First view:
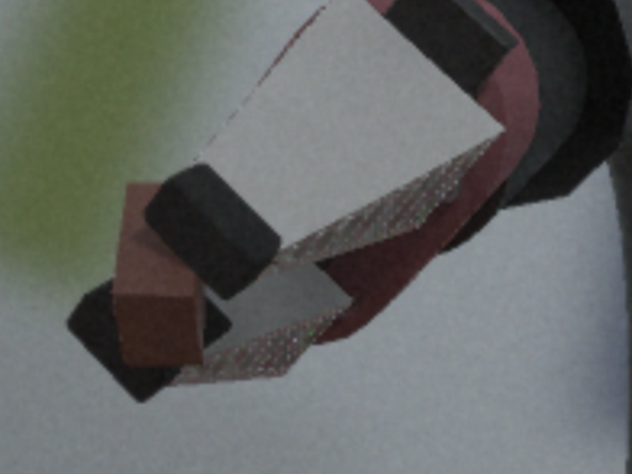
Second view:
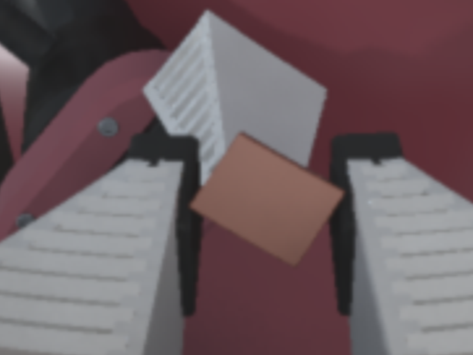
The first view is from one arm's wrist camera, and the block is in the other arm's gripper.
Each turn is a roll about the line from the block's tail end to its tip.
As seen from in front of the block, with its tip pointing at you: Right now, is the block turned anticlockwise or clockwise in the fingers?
Anticlockwise
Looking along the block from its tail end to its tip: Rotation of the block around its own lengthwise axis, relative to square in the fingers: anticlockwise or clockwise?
Clockwise
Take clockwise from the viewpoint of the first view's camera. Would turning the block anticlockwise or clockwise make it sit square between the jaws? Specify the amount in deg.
Clockwise, 32 deg
